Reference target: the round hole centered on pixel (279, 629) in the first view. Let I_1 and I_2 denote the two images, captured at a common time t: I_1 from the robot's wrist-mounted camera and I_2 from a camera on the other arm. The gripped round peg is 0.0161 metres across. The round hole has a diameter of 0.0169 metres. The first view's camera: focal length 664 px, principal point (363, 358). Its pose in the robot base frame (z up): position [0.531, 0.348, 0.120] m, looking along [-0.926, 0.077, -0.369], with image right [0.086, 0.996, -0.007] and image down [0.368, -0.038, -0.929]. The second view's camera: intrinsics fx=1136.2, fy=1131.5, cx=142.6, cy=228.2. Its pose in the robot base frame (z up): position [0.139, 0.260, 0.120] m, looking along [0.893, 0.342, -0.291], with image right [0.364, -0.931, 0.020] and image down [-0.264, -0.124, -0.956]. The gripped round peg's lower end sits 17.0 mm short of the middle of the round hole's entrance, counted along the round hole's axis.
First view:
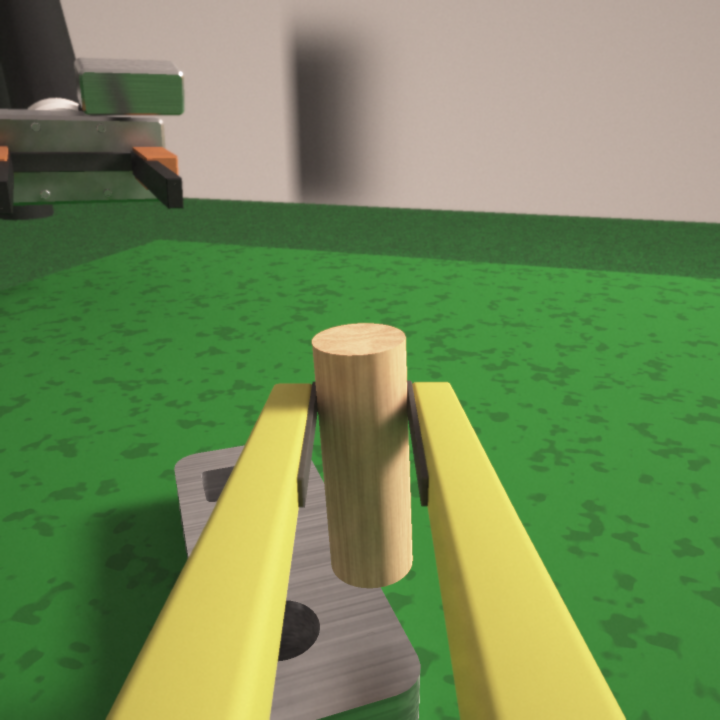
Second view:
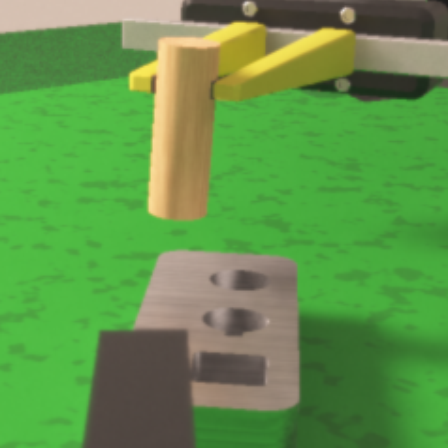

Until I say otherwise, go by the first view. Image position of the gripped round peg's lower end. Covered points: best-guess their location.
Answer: (371, 560)
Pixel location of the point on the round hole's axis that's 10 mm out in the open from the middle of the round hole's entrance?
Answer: (276, 590)
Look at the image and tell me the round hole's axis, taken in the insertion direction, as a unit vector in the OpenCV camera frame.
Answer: [0.01, 0.93, 0.37]
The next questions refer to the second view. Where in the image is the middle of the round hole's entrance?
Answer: (240, 280)
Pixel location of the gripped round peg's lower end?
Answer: (177, 211)
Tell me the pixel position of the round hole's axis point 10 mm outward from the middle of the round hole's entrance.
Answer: (242, 245)
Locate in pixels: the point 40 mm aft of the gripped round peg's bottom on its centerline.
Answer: (187, 67)
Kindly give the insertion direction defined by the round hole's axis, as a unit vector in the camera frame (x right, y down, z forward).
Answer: [-0.02, 0.96, 0.29]
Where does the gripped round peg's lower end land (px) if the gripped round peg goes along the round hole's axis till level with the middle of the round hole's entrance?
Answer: (175, 269)
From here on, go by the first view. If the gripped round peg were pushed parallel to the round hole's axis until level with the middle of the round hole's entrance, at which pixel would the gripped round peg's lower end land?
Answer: (371, 627)
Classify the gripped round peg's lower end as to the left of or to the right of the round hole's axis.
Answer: right
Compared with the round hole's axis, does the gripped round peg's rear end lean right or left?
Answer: left
